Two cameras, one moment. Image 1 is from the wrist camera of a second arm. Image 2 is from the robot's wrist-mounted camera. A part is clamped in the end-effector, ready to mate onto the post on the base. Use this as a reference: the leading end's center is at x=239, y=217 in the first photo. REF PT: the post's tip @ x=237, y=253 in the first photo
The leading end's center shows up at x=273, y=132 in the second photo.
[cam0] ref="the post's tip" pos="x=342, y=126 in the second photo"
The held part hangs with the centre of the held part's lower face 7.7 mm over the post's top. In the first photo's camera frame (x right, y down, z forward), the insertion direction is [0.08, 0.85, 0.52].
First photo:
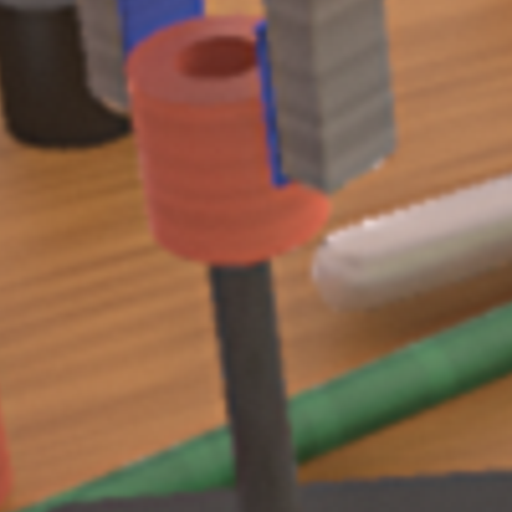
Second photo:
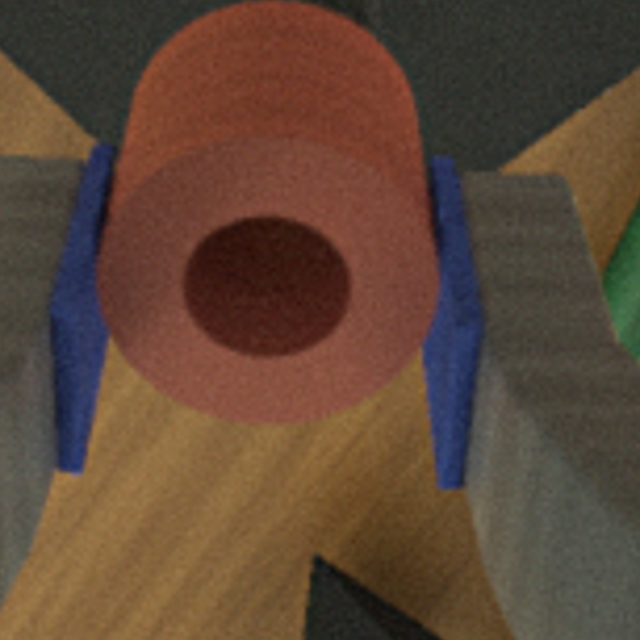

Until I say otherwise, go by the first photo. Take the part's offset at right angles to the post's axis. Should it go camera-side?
No.
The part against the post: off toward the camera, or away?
toward the camera
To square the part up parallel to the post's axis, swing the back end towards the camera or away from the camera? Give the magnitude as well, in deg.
0°
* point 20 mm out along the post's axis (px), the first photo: x=216, y=84
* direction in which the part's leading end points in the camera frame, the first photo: [0.08, 0.85, 0.52]
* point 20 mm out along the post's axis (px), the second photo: x=350, y=283
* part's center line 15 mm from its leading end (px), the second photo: x=268, y=257
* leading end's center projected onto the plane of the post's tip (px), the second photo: x=274, y=81
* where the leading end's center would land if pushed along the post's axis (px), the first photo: x=247, y=281
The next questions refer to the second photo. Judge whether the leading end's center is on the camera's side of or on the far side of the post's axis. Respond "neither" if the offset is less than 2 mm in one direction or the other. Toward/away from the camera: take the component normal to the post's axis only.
camera's side
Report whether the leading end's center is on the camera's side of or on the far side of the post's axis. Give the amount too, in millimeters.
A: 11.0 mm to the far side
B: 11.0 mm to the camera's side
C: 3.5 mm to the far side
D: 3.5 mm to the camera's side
D
